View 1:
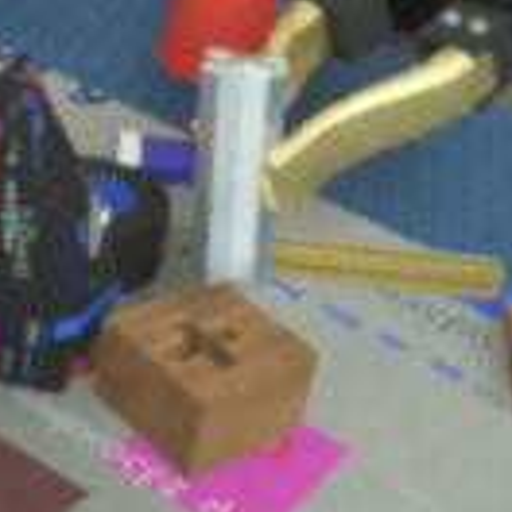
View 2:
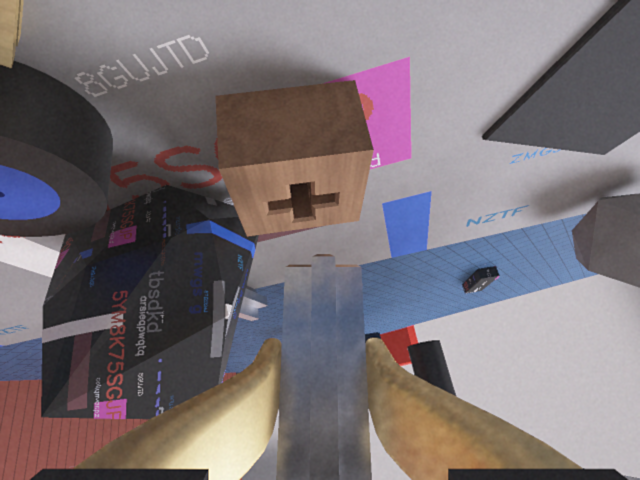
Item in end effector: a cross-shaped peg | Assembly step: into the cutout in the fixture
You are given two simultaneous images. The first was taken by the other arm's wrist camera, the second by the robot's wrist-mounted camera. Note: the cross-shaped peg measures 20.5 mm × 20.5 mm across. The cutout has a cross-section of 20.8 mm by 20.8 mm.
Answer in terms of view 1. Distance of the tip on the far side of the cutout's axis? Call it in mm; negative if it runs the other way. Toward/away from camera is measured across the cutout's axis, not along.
-1.4
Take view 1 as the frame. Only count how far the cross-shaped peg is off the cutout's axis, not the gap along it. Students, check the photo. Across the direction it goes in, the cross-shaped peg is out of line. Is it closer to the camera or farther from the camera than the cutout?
Closer
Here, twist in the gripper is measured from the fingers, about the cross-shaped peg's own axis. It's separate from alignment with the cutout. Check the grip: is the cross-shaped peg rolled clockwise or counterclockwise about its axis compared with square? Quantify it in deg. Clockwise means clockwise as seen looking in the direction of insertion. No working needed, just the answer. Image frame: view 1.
0°
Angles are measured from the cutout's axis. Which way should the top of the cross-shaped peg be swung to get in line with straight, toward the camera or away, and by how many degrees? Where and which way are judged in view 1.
Toward the camera, 6°
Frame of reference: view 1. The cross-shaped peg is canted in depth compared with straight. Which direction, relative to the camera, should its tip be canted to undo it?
Away from the camera
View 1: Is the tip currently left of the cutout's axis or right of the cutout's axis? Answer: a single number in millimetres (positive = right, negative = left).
3.0
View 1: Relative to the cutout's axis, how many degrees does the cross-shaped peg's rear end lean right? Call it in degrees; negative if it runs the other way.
-6
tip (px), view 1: (229, 274)
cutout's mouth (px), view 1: (204, 339)
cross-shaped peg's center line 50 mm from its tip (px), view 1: (244, 75)
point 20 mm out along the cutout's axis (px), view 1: (217, 273)
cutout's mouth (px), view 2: (302, 204)
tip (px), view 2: (323, 266)
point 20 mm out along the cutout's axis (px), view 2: (311, 265)
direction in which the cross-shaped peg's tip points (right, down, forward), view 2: [0.00, -0.91, 0.42]
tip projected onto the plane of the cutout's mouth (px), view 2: (312, 201)
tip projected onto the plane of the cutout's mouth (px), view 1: (215, 344)
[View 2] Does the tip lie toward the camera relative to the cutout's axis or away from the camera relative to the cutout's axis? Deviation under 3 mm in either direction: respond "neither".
neither
